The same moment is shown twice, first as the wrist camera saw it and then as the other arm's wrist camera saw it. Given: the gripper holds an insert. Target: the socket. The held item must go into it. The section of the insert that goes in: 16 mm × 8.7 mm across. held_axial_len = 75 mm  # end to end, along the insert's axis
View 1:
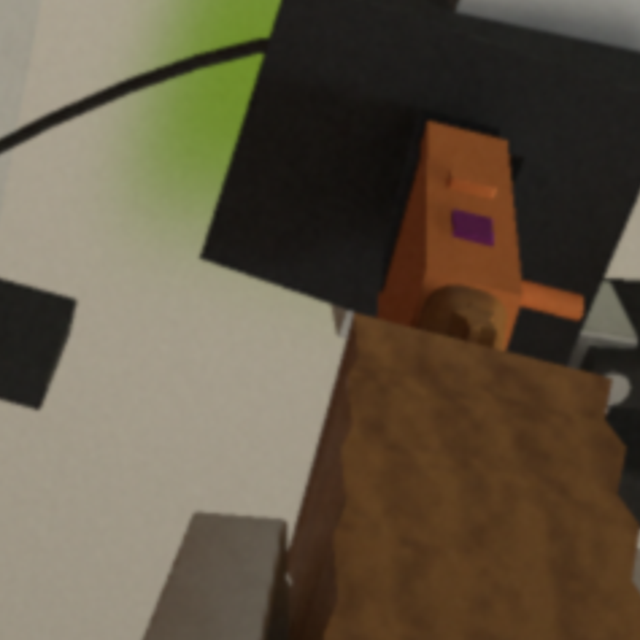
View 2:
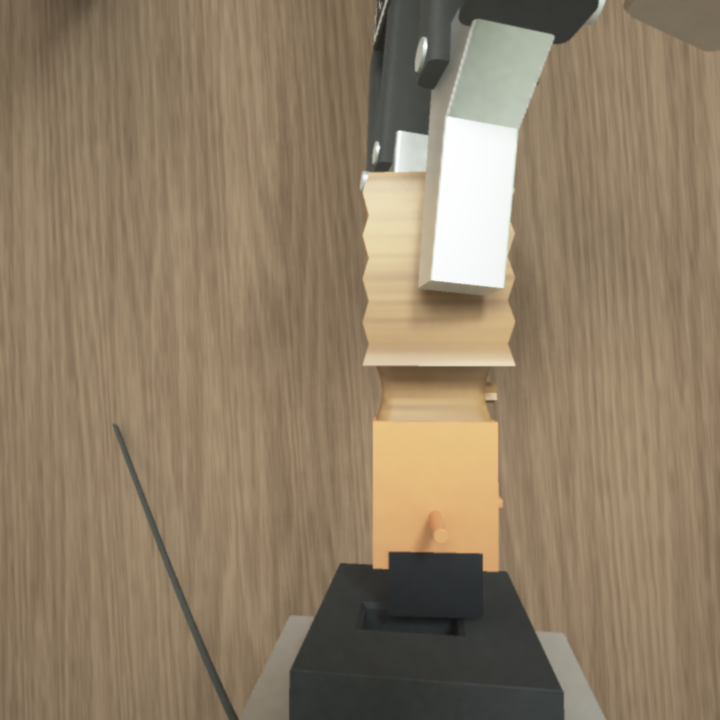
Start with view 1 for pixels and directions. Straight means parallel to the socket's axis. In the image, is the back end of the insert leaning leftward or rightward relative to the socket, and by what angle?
Rightward, 2.5°
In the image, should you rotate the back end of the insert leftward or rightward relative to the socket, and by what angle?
Leftward, 2.5°
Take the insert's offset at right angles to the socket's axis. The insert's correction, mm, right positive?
1.3 mm
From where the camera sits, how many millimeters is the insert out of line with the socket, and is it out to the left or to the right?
1.3 mm, to the left
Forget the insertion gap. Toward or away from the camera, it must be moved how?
Away from the camera
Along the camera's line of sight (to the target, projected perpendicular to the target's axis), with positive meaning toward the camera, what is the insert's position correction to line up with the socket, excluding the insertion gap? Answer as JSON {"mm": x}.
{"mm": -4.5}
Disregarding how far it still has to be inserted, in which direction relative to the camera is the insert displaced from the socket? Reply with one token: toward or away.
toward
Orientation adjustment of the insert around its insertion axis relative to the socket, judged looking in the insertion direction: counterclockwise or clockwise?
clockwise
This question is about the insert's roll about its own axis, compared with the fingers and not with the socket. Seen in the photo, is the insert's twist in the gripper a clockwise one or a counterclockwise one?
It's a clockwise twist.
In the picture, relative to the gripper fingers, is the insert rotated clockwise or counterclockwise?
It's rotated clockwise.
